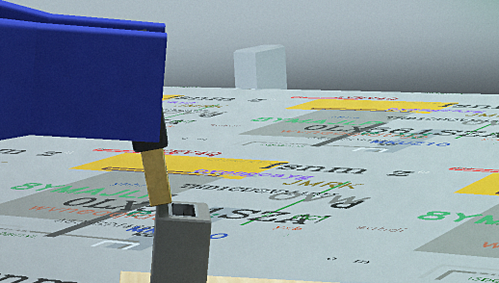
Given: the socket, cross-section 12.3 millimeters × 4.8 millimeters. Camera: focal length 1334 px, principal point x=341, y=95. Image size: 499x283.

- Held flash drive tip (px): x=161, y=199
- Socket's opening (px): x=183, y=210
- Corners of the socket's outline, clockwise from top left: x=171, y=203, x=193, y=204, x=195, y=216, x=172, y=215
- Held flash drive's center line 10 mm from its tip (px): x=152, y=153
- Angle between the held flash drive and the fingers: 76 degrees
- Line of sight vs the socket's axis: 78 degrees
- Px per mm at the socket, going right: 4.8
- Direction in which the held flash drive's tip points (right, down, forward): [0.15, 0.98, 0.14]
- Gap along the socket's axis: 2 mm

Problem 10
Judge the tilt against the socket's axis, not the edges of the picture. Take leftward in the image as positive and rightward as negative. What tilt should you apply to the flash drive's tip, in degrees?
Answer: 14°

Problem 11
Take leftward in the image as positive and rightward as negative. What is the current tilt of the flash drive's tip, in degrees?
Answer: -14°
